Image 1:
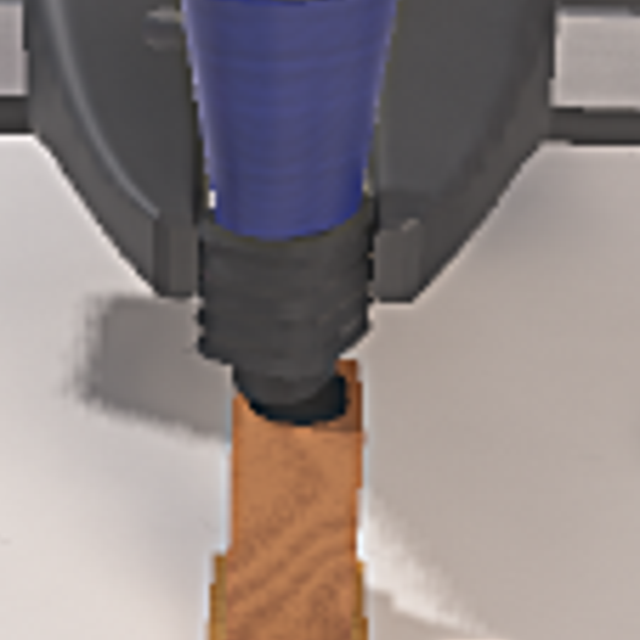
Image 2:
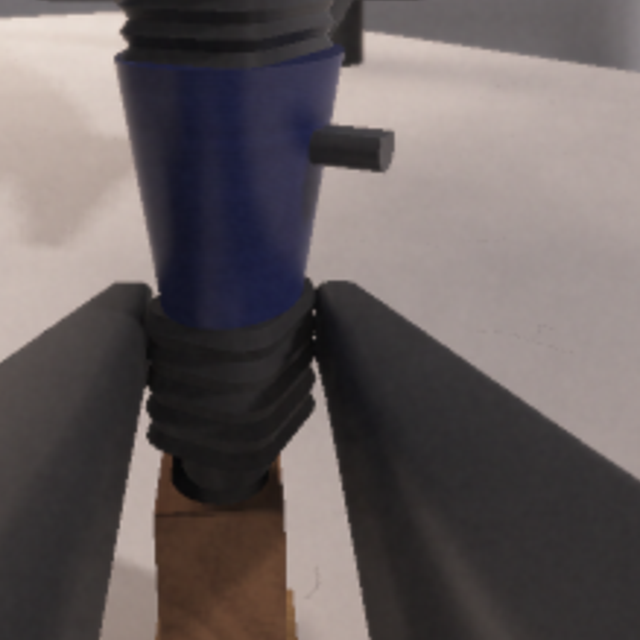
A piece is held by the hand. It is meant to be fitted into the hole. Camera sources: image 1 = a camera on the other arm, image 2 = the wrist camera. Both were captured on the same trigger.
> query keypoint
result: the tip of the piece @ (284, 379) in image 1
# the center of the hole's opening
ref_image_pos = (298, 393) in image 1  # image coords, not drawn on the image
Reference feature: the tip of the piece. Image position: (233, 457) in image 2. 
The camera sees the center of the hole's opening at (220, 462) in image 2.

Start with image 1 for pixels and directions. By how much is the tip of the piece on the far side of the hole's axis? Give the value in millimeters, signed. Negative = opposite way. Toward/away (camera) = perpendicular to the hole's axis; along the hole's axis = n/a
1.0
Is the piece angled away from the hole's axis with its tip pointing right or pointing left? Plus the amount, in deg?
1 deg right
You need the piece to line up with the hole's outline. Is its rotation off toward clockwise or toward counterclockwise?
It's off toward clockwise.
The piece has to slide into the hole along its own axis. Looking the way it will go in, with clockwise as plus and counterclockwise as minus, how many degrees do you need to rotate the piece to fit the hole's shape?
-27°
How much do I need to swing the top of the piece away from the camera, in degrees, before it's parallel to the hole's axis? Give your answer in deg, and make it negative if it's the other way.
0
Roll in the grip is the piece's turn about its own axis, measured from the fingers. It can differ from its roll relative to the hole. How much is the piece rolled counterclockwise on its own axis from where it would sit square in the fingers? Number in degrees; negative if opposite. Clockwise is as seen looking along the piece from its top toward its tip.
-27
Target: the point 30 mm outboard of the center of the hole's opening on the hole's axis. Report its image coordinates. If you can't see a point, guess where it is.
(308, 156)
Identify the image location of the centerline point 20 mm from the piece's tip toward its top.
(287, 224)
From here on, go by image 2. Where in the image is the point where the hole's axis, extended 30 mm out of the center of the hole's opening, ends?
(214, 237)
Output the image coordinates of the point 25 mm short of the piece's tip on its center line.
(233, 270)
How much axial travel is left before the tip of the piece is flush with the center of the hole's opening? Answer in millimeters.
1.3 mm
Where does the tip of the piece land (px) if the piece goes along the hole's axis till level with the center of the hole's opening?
(233, 466)
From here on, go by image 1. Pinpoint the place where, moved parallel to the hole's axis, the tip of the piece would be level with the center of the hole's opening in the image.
(284, 388)
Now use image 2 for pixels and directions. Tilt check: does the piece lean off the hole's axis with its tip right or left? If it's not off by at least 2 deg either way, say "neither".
neither
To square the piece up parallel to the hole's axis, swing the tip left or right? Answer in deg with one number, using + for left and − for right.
-1
